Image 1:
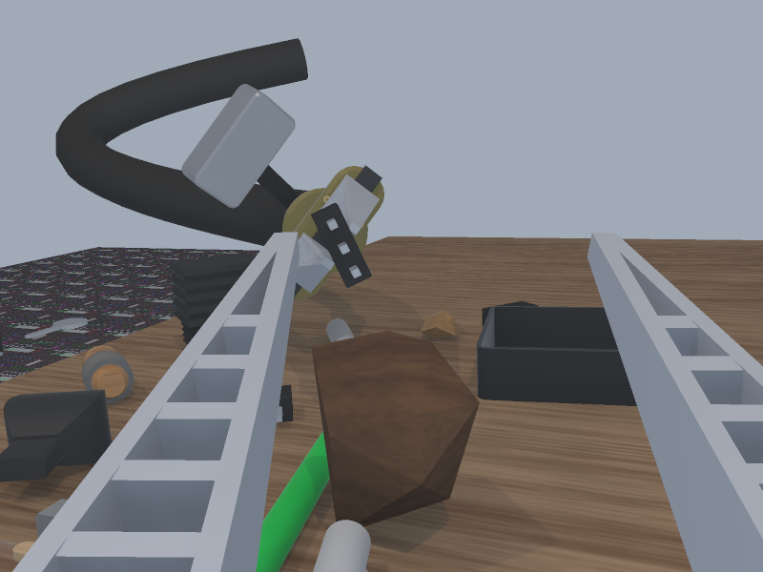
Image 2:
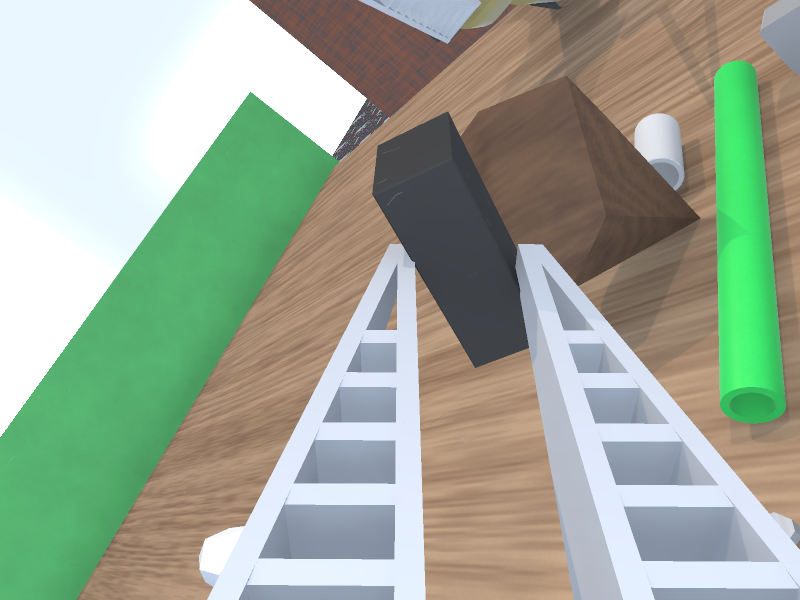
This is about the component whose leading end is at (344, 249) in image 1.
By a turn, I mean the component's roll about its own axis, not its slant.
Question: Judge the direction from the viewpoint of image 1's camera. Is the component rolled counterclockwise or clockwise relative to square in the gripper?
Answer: clockwise
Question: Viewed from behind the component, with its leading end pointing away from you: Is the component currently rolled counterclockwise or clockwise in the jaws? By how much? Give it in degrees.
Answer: counterclockwise, 28 degrees
